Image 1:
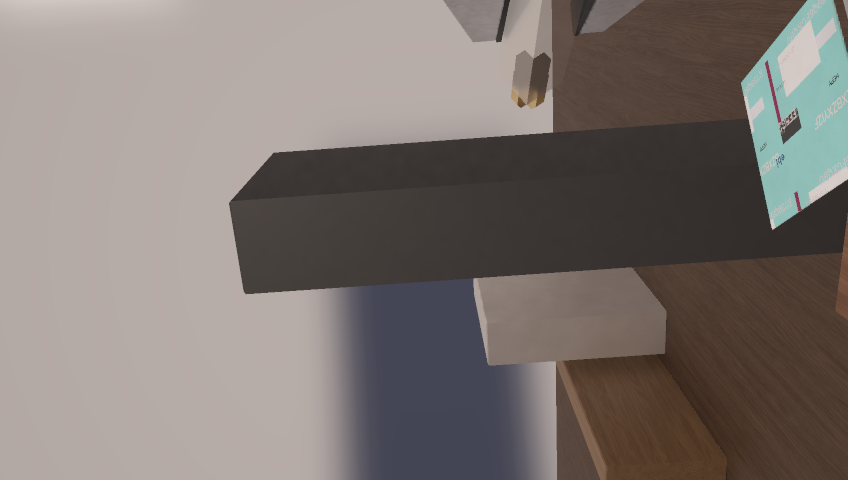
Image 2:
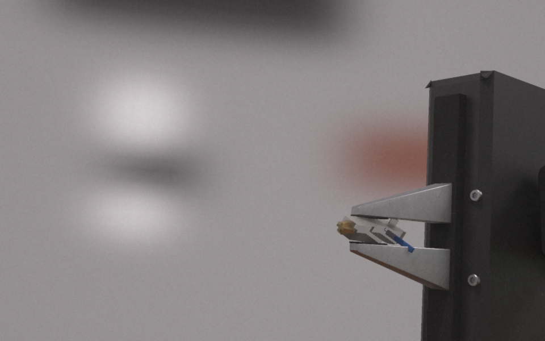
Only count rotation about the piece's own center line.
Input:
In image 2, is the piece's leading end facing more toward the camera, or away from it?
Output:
toward
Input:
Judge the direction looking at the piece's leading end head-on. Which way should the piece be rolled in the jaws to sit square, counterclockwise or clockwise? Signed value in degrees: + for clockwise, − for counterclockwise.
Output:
-31
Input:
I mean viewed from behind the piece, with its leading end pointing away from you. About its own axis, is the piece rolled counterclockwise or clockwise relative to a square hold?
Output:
counterclockwise
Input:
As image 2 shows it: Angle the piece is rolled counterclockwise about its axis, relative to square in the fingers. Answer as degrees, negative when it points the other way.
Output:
-31
